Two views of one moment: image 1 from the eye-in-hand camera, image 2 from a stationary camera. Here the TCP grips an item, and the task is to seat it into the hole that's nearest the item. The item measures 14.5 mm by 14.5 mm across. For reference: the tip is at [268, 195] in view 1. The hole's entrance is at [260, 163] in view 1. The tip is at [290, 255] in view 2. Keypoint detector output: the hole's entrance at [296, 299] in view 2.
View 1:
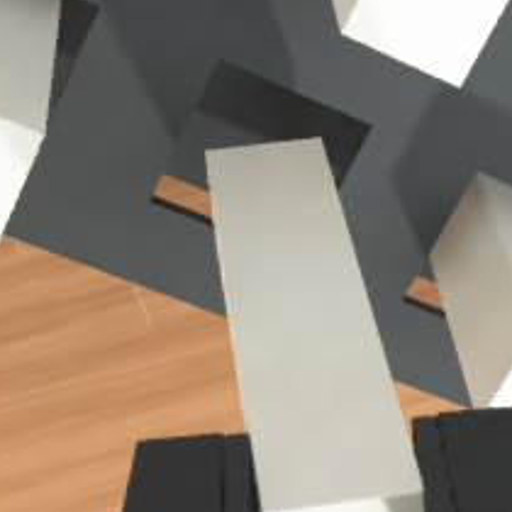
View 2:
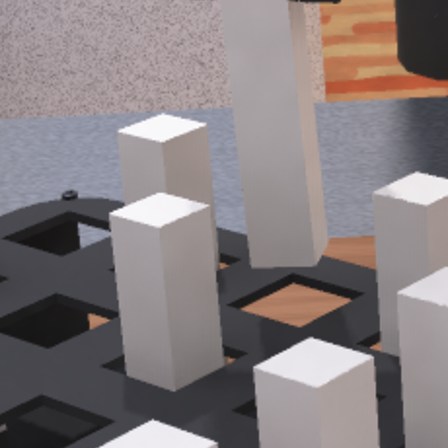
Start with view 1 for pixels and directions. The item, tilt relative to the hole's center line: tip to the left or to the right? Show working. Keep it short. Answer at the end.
Tip at [268, 195]
50 mm back along its center line: [317, 420]
If it were straight, that would be at [298, 414]
The difference has a component of 18.5 px to the right
At about 9.81 px/mm, that's 18.5 / 9.81 = 1.9 mm
Its rear end leans asin(1.9 / 50) = 2° that way, so its tip points to the left
Answer: Left

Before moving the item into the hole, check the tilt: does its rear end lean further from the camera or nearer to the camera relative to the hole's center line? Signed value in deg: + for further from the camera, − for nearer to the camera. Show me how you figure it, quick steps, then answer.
If it were straight, the item would be seen about 27° from end-on
It's seen about 28° from end-on
Its rear end leans 28 - 27 = 1° further from the camera, so its tip points nearer to the camera
Answer: 1

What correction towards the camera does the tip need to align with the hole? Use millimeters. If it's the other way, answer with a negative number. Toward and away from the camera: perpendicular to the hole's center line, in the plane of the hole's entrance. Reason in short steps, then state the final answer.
View 1: tip at [268, 195], hole at [260, 163]
View 2: tip at [290, 255], hole at [296, 299]
Let g be the gap along the axis, d the offset away from view 1's camera, and s the offset to the right in view 1
s ≈ 0.4 mm
In view 1 it looks 4.0 mm out along the axis: 0.43 g + 0.9 d = 4.0
In view 2 it looks 9.7 mm out along the axis: 0.92 g + 0.38 d + 0.08 s = 9.7
Solving: g = 10.8 mm, d = -0.7 mm
Answer: -0.7

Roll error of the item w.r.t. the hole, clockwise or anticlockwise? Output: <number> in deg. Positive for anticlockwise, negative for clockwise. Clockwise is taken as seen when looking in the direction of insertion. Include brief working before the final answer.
Across its tip, its midline runs from [211, 201] to [325, 188]
Matched to the hole, that would run from [216, 174] to [319, 214]
So it's rolled about 31° anticlockwise
Answer: 31
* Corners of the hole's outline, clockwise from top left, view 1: [218, 58], [373, 125], [299, 261], [149, 201]
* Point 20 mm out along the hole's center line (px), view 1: [270, 234]
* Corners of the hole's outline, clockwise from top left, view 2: [225, 305], [292, 273], [365, 293], [299, 327]
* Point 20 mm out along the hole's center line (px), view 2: [289, 216]
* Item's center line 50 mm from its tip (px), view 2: [266, 37]
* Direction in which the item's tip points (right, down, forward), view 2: [0.07, 0.94, 0.34]
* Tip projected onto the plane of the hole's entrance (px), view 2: [293, 300]
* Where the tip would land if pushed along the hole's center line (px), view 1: [263, 158]
